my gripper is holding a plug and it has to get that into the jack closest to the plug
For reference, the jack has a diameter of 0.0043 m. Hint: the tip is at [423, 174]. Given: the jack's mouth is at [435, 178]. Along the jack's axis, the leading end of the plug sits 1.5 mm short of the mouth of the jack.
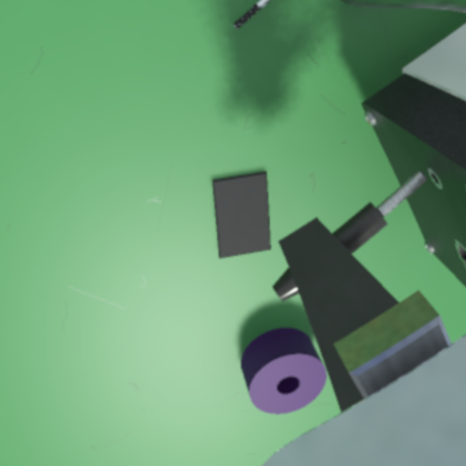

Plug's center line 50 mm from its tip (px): [296, 279]
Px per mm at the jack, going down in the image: 3.3
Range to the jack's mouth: 18.7 cm
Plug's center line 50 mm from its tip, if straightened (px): [285, 265]
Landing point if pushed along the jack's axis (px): [427, 171]
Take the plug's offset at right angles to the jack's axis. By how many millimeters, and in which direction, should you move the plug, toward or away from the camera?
3.9 mm toward the camera
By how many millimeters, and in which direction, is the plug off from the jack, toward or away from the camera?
3.9 mm away from the camera
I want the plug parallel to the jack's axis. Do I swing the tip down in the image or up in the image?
Down
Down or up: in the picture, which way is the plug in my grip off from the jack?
up
